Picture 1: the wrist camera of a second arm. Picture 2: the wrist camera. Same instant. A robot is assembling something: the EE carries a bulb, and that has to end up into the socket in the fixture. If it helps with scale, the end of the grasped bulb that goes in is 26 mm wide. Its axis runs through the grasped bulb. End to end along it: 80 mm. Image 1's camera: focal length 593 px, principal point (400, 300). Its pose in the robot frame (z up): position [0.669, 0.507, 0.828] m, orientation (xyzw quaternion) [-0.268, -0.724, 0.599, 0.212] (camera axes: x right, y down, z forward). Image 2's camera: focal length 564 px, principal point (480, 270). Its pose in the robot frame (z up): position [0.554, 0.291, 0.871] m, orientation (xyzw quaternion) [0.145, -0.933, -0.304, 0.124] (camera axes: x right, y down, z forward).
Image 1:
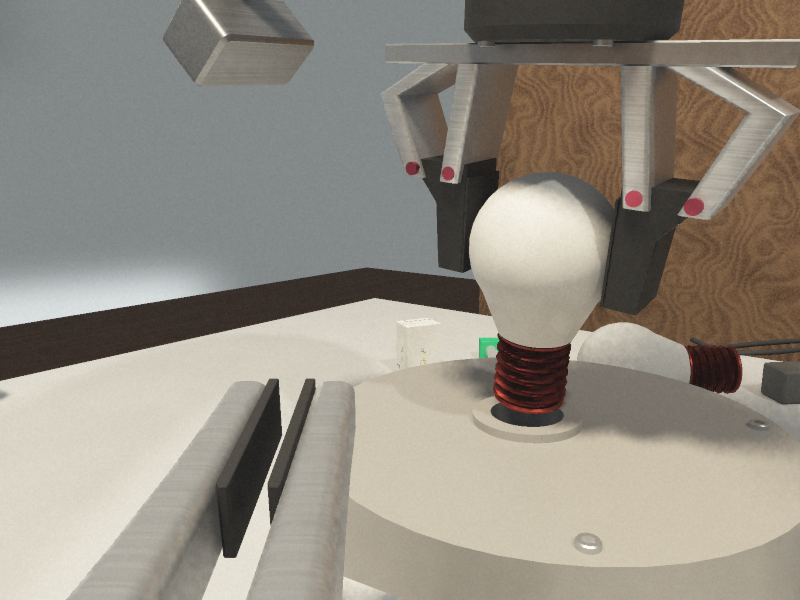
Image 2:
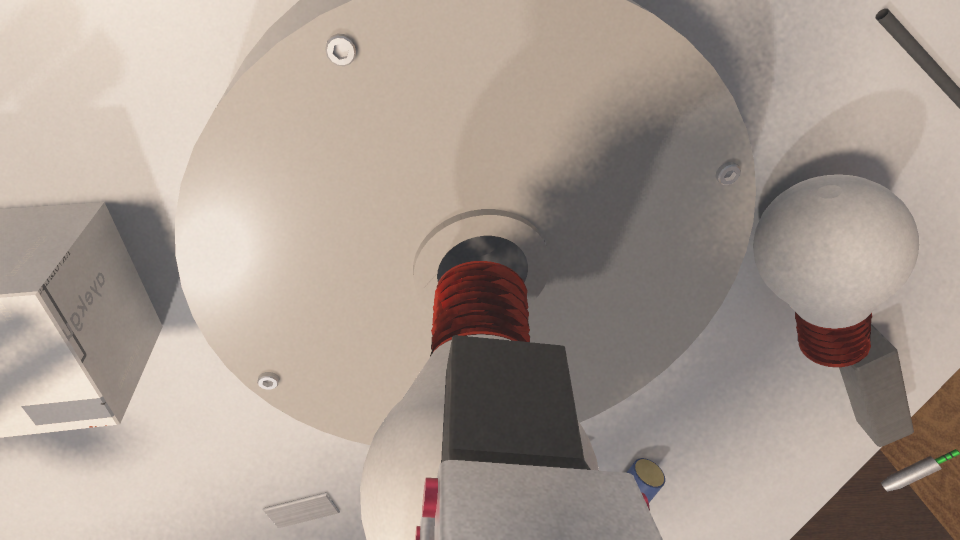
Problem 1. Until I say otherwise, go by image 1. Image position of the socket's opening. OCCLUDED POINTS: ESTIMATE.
(526, 412)
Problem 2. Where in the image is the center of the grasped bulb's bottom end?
(528, 396)
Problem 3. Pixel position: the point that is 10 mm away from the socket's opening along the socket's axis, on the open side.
(527, 386)
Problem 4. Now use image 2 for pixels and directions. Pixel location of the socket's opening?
(483, 273)
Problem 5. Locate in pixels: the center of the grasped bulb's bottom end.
(480, 291)
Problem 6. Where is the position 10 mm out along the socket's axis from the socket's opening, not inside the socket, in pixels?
(488, 296)
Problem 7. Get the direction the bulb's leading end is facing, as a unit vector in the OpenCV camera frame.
[0.00, -0.70, 0.72]
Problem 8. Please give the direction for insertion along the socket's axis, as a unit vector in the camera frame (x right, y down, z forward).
[-0.14, -0.60, 0.78]
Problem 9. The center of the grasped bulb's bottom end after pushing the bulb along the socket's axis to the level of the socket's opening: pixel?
(477, 276)
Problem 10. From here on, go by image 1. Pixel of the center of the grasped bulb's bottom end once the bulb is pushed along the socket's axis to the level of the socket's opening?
(527, 414)
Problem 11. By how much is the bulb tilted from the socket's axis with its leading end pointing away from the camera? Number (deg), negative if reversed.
+10
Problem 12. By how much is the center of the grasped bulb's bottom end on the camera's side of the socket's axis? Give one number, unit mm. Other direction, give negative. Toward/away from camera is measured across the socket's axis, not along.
+1.8
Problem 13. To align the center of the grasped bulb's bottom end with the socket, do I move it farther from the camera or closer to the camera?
Farther
